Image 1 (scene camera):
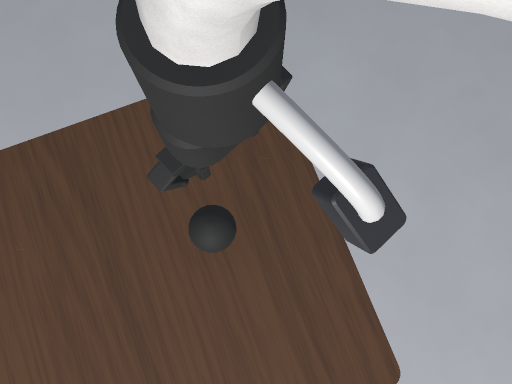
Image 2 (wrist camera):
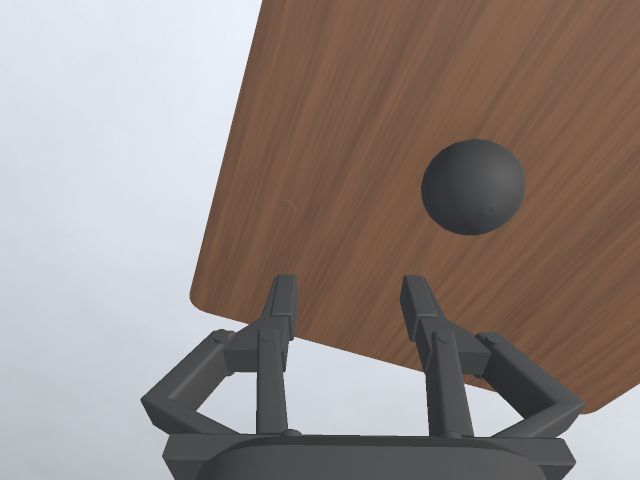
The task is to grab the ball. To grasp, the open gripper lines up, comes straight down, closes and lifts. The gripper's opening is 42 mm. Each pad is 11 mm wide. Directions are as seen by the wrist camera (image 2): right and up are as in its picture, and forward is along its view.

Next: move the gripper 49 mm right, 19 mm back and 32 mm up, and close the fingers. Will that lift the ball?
No
